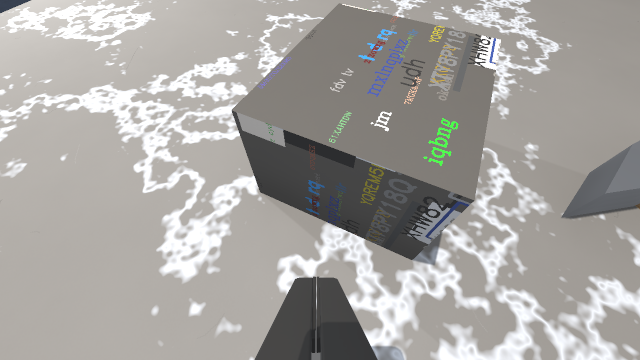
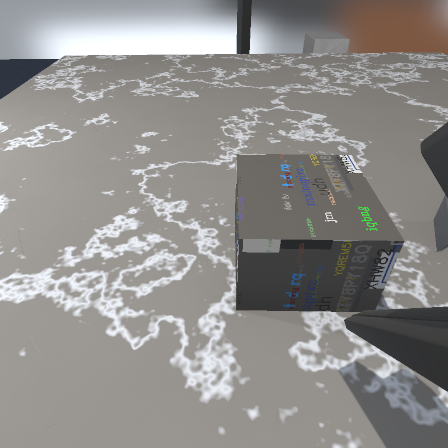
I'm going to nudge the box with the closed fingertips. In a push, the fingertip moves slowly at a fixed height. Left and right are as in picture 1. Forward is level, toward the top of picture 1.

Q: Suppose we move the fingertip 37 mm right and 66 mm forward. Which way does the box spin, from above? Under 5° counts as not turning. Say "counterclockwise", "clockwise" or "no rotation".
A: counterclockwise

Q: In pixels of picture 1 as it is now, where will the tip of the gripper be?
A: (394, 136)

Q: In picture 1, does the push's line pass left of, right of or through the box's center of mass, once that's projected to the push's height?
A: Right of it

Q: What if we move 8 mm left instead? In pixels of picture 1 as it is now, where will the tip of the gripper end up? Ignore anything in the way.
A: (291, 282)

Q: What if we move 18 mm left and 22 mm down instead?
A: (270, 294)

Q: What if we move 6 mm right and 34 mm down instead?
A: (330, 299)
